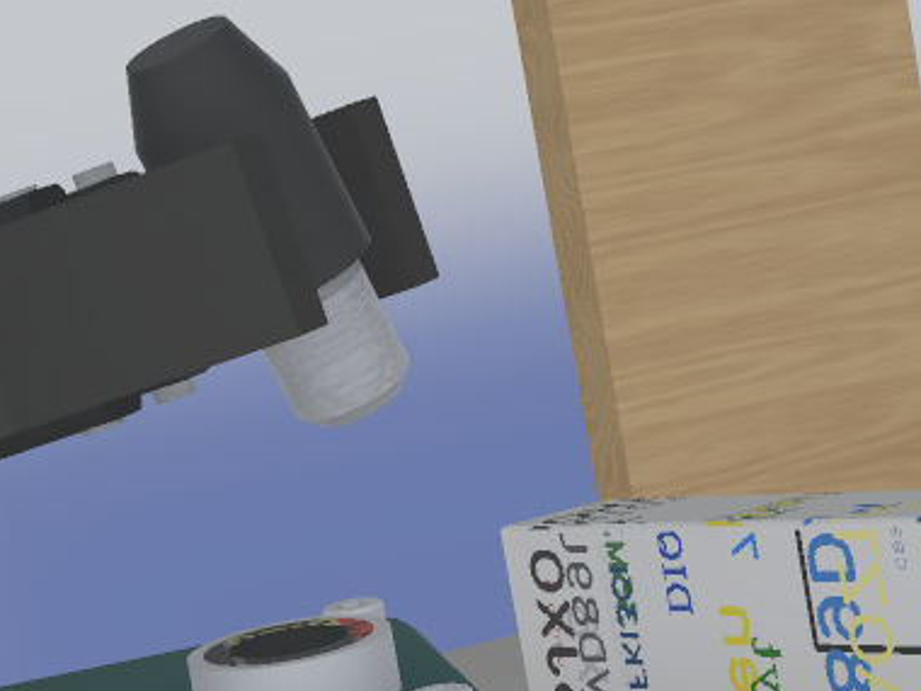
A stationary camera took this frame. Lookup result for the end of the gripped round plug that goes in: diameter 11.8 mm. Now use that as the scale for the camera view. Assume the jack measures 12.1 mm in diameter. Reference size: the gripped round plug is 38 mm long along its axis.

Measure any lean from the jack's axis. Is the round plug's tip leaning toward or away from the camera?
It's leaning away from the camera.
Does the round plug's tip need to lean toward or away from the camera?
It needs to lean toward the camera.
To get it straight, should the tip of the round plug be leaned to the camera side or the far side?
Lean it 10° to the camera side.
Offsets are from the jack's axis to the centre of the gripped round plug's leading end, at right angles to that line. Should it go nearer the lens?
No
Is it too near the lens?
Yes
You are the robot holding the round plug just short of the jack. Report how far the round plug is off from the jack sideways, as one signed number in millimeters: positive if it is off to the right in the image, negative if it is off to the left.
+10.8 mm
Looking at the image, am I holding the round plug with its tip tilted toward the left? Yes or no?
No
